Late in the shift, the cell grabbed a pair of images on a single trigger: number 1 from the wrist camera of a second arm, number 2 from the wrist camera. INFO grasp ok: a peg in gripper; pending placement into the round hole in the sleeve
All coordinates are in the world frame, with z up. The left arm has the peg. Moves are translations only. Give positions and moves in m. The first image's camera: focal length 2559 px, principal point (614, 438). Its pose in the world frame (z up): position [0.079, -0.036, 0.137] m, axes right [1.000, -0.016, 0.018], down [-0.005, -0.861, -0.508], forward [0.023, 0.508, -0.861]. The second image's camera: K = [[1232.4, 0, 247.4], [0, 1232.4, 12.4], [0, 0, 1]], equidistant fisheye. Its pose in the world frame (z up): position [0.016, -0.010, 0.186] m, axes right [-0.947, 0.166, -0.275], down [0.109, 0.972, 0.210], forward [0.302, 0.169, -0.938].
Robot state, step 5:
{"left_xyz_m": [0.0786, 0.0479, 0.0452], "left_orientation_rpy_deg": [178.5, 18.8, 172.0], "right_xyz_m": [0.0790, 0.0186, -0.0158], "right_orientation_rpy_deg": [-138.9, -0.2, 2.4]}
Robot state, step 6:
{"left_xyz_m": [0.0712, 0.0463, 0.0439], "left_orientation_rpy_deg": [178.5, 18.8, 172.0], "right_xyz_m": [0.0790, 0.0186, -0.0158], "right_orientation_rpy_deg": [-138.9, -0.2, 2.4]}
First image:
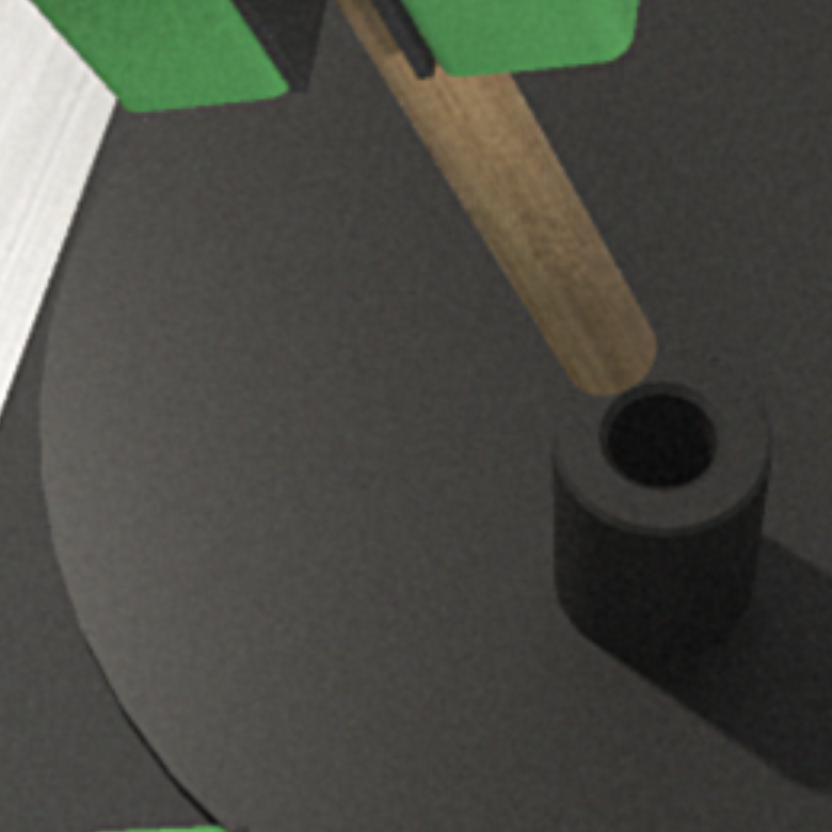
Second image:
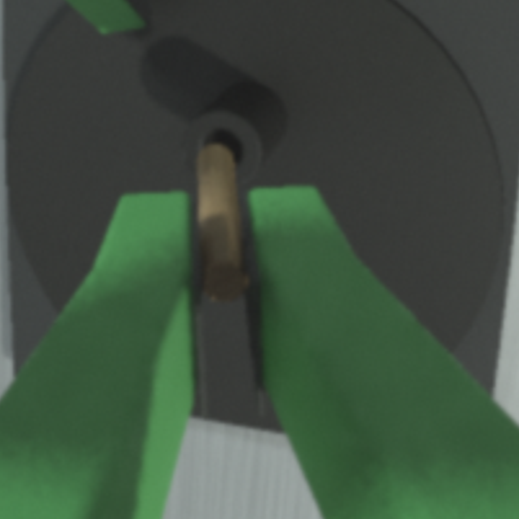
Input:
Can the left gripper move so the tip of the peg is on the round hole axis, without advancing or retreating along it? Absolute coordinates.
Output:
[0.0746, 0.0485, 0.0439]

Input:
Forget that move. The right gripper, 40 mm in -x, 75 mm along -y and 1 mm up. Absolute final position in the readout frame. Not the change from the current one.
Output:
[0.0390, -0.0564, -0.0148]

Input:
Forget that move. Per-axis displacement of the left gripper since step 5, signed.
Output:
[-0.0074, -0.0016, -0.0013]

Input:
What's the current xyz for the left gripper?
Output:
[0.0712, 0.0463, 0.0439]
